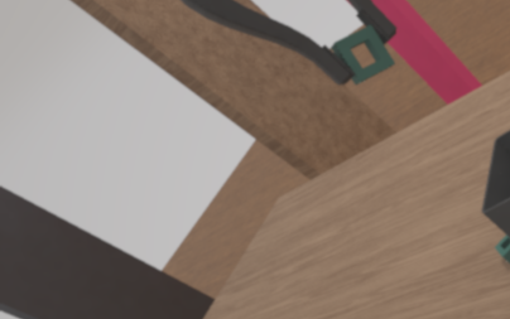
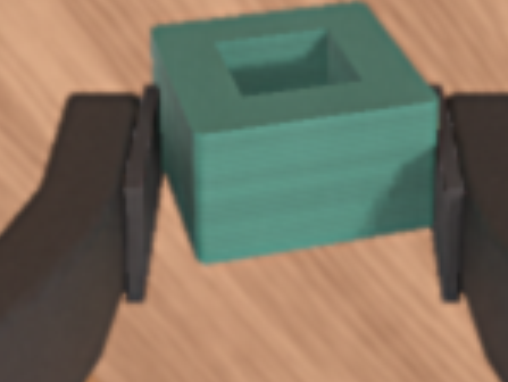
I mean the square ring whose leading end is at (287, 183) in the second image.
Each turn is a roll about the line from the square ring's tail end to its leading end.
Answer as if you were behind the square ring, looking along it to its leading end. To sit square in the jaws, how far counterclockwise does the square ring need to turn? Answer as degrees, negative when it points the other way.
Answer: -15.4
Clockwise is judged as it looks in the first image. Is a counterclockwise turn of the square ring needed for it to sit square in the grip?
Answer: yes
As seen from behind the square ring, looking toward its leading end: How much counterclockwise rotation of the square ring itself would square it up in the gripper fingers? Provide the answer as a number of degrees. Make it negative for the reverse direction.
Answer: -15.4
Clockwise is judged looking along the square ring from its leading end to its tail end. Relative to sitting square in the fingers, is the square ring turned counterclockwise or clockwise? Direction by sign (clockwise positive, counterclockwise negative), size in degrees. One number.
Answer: 15.4
